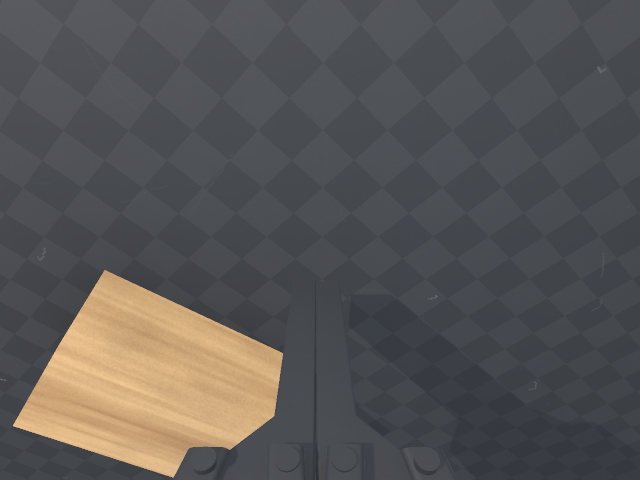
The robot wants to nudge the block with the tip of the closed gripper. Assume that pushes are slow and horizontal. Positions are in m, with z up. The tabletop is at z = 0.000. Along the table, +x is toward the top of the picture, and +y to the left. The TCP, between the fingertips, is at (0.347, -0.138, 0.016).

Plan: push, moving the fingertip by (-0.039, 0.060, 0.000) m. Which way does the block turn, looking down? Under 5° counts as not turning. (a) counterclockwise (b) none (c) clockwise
a
